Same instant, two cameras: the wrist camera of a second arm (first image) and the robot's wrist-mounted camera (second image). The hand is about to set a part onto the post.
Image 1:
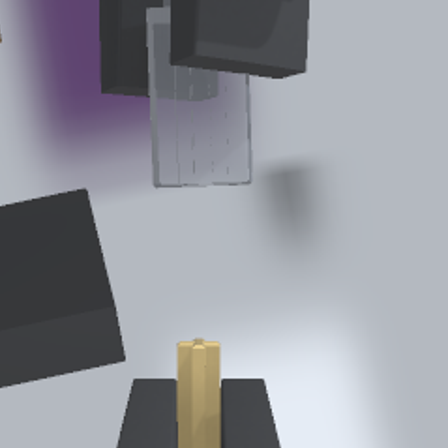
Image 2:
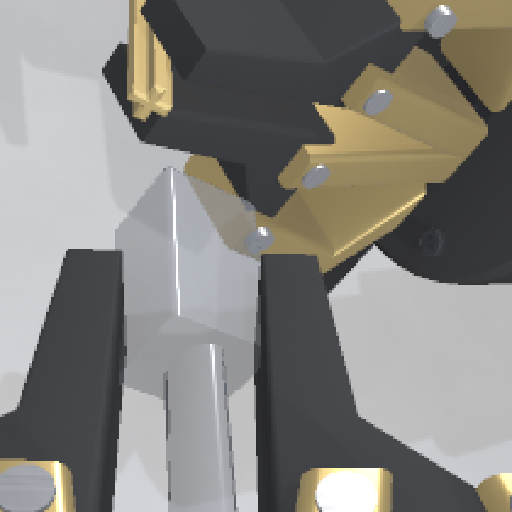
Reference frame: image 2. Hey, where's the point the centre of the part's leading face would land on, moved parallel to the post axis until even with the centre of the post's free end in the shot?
(179, 114)
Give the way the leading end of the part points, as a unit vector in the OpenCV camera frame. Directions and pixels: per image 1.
[0.04, 0.97, 0.26]
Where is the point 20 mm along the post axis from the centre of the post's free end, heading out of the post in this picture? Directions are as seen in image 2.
(150, 209)
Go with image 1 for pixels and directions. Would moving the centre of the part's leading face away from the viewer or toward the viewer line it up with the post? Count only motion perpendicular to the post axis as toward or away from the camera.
Away
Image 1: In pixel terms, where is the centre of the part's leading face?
(203, 184)
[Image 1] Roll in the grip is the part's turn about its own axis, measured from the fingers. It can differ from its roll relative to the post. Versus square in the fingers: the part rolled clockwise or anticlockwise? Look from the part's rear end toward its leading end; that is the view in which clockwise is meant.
Clockwise
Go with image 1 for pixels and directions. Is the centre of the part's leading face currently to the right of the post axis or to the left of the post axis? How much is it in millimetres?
0.6 mm right
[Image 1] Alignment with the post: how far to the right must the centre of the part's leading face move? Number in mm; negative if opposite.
-0.6
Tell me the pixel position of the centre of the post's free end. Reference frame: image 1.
(198, 341)
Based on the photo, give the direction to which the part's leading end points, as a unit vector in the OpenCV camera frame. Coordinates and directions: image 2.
[-0.04, -0.70, 0.71]
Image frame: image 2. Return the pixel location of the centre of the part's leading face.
(184, 217)
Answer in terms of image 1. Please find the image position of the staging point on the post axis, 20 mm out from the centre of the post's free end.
(198, 183)
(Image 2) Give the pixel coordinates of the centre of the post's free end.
(149, 105)
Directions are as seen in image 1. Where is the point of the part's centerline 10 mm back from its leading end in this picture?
(200, 101)
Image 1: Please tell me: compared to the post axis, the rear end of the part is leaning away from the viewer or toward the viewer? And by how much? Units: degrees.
2 deg toward
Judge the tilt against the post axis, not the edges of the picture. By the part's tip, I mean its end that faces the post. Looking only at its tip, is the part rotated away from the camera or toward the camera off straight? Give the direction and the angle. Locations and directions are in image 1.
Away from the camera, 2°
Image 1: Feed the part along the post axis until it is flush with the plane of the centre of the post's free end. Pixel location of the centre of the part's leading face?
(203, 347)
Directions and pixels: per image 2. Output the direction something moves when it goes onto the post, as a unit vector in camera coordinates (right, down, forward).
[-0.03, -0.67, 0.75]
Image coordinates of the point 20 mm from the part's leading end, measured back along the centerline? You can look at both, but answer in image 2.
(193, 362)
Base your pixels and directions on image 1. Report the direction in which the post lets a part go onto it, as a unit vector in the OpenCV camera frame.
[0.00, 0.98, 0.22]
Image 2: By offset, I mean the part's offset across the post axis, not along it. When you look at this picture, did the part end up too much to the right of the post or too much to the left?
right
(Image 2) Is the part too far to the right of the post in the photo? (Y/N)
Y
